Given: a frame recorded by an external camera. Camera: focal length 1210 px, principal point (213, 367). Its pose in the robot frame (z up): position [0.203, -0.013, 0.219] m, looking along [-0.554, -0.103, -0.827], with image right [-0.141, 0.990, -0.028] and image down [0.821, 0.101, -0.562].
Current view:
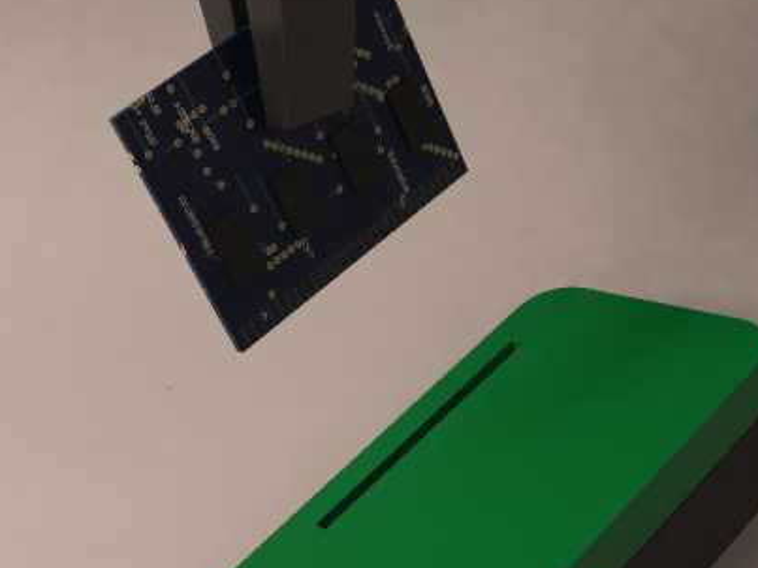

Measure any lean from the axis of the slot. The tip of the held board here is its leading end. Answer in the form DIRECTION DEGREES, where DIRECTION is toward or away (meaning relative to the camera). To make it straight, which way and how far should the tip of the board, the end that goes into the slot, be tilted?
away 6

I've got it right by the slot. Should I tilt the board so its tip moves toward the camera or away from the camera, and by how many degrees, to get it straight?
Tip away from the camera, 6°

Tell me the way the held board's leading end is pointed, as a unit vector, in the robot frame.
[0.37, 0.49, -0.79]

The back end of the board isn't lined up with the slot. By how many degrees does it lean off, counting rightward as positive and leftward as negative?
-4°

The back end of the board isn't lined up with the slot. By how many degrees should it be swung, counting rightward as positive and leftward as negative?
+4°

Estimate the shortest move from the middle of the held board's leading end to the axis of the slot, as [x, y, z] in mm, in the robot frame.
[0.0, -0.2, -0.1]

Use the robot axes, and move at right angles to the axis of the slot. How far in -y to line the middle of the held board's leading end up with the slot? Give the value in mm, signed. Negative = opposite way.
0.2
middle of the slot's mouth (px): (423, 430)
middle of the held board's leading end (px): (358, 258)
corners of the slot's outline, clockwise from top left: (315, 524), (511, 340), (522, 343), (325, 529)
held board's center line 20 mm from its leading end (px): (310, 159)
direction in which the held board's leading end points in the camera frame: [0.45, 0.80, 0.40]
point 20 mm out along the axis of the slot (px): (391, 348)
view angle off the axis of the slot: 53 degrees
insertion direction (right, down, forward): [0.38, 0.78, 0.50]

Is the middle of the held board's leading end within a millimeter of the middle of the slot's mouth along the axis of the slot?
no
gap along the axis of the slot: 39.9 mm
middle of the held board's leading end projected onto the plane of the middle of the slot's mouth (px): (424, 430)
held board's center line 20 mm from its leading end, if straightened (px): (319, 159)
